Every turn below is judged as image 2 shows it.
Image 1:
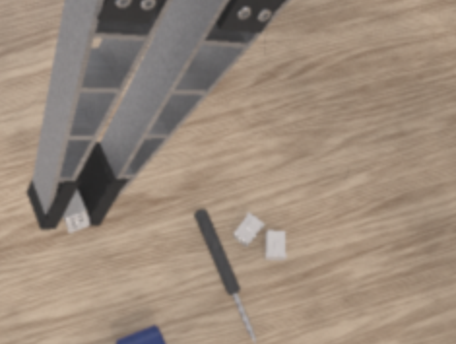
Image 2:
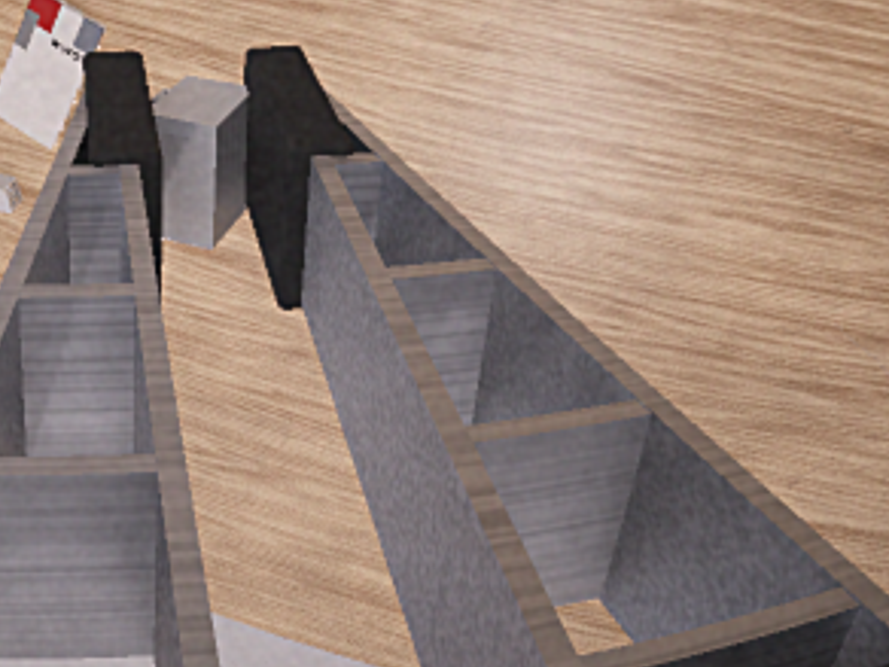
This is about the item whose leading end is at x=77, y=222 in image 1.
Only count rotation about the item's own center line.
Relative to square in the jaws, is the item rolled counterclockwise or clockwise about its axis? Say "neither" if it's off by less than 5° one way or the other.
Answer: Clockwise
